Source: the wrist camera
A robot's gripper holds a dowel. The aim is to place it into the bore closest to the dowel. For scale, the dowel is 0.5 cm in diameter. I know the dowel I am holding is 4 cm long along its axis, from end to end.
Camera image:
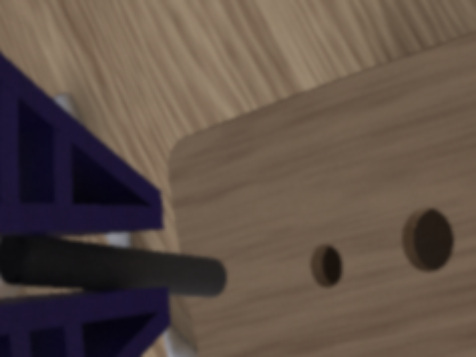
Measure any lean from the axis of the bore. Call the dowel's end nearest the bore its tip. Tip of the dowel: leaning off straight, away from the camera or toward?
Away

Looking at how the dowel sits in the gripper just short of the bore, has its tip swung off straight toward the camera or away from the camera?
Its tip has swung 15° away from the camera.

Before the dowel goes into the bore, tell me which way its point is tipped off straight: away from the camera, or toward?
Away

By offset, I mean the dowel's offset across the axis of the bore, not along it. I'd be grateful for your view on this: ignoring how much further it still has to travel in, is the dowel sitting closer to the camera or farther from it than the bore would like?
closer

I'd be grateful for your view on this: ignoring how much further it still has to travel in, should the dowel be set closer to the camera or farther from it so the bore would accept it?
farther

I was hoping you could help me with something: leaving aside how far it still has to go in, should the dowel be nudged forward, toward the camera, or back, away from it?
back

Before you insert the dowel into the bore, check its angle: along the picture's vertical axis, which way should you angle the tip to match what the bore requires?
Up

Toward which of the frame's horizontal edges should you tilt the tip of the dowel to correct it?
Toward the top edge
